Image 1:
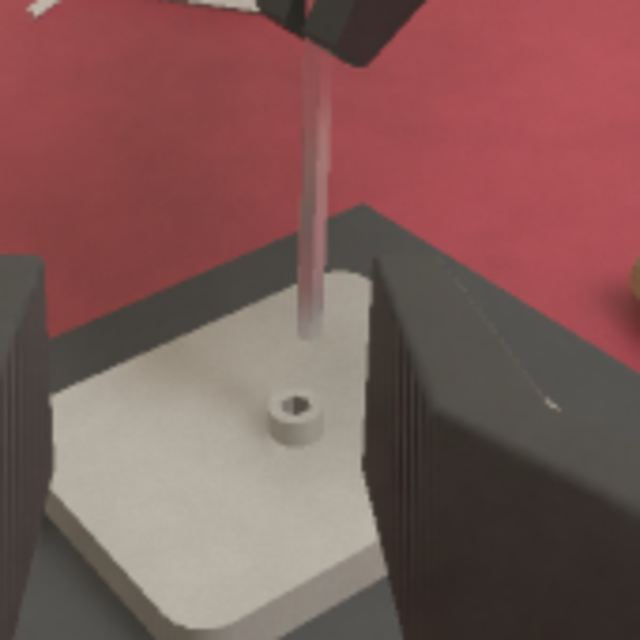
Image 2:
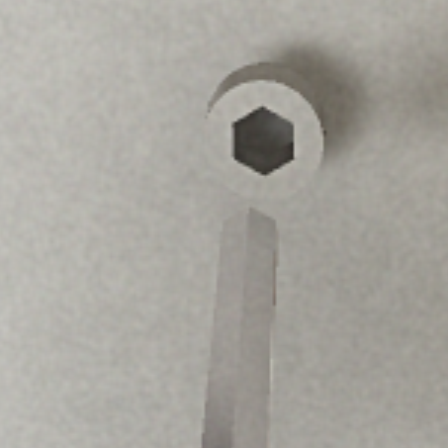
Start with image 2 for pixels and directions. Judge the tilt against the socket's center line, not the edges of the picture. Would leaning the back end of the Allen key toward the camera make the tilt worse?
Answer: No
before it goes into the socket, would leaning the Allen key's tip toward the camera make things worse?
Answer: yes
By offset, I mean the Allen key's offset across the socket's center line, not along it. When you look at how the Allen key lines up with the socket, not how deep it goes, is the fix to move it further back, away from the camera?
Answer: No
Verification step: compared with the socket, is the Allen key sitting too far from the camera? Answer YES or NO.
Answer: YES
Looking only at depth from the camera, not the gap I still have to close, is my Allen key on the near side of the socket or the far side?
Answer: It's on the far side.
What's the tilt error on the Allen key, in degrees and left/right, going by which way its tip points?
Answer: 1.9° left
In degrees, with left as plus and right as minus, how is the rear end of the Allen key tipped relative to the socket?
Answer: -1.9°
